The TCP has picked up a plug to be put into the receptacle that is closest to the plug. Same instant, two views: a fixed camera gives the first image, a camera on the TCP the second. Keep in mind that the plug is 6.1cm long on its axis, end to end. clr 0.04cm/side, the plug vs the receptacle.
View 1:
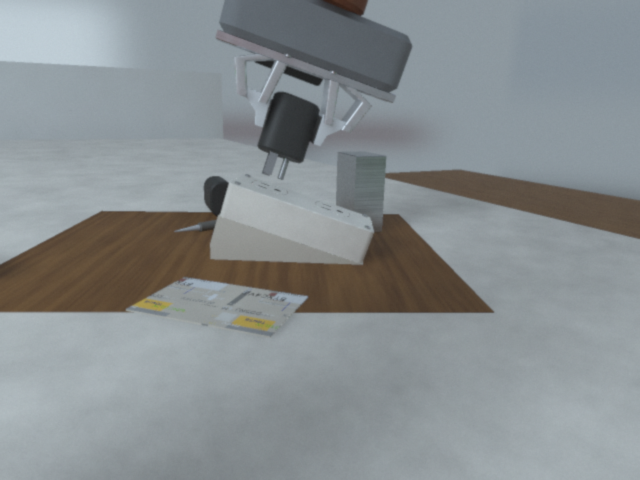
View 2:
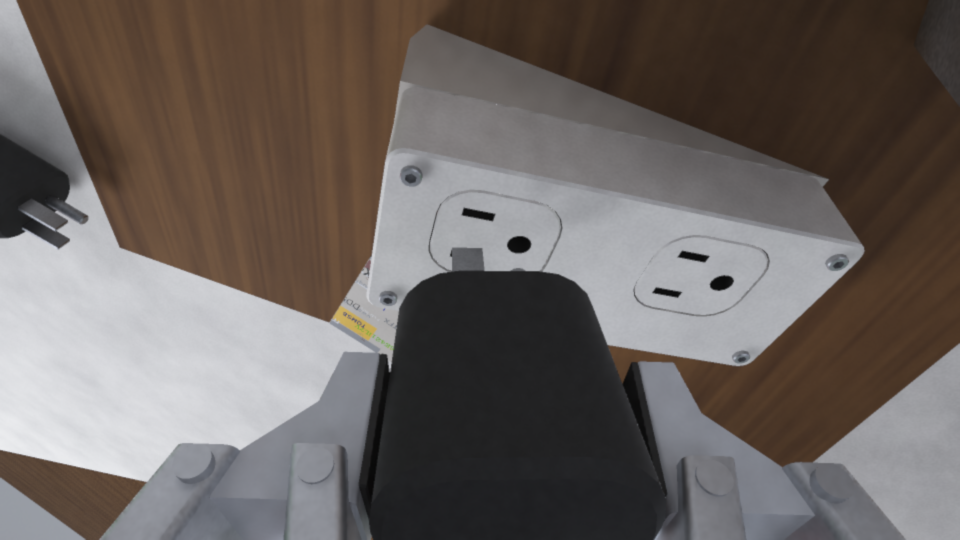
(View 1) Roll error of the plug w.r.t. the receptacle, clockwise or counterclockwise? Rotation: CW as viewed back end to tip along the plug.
counterclockwise
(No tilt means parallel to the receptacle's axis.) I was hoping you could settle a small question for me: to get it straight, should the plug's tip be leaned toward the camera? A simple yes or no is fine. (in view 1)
No
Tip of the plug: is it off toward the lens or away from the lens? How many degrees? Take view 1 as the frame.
Toward the lens, 15°
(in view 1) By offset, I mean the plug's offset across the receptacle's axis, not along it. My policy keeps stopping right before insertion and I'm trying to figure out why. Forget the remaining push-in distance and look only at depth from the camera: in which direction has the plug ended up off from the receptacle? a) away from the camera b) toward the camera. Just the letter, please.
b
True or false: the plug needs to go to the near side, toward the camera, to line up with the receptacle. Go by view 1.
False
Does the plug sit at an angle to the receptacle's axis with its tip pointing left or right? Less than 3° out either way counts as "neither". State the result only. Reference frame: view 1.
neither
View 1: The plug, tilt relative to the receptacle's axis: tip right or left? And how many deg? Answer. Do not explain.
1° left
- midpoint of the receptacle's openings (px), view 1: (270, 187)
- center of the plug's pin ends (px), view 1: (272, 176)
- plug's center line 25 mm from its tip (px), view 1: (283, 145)
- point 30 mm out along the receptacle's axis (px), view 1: (281, 150)
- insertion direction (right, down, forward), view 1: [-0.32, 0.91, 0.27]
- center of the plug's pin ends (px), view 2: (490, 276)
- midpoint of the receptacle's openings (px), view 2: (494, 240)
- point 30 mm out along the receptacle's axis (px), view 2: (495, 349)
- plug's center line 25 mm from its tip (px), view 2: (498, 350)
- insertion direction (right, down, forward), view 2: [0.02, -0.72, 0.69]
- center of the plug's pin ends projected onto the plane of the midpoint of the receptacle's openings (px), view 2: (490, 247)
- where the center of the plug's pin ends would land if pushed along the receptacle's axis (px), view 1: (269, 188)
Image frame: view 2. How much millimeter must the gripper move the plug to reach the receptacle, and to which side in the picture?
0.9 mm to the right
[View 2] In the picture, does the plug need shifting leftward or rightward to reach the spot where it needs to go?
It needs shifting rightward.
